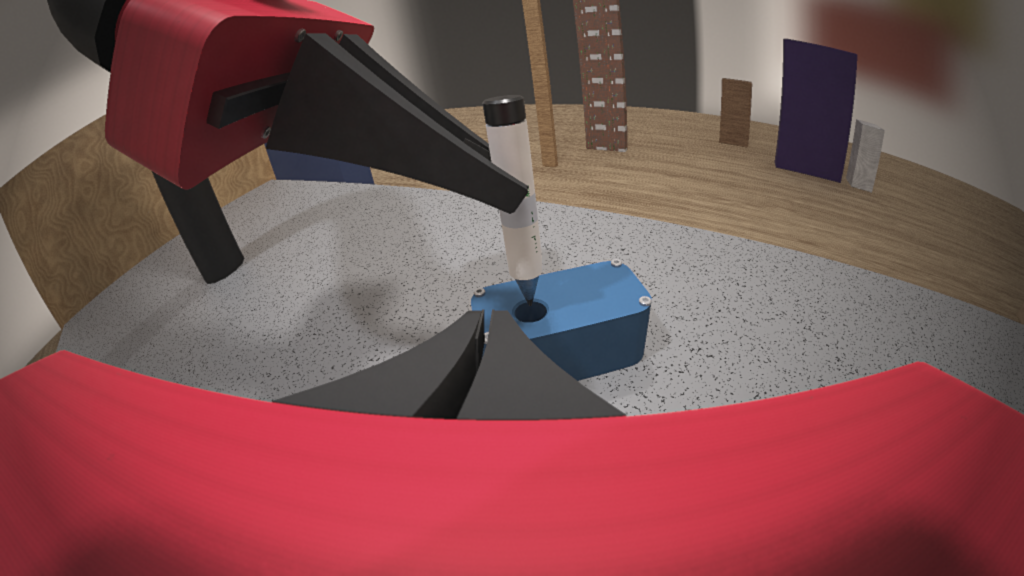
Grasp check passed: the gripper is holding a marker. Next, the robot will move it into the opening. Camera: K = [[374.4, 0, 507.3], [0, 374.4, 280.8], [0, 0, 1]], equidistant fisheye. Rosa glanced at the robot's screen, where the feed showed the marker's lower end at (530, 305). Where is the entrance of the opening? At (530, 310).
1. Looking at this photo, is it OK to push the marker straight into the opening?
Yes. It's lined up and straight, so guide it straight in.
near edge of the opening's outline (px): (531, 320)
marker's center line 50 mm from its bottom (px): (518, 209)
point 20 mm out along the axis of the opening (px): (526, 276)
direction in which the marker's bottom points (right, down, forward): [0.13, 0.81, 0.56]
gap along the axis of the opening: 3.1 mm
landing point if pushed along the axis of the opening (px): (531, 310)
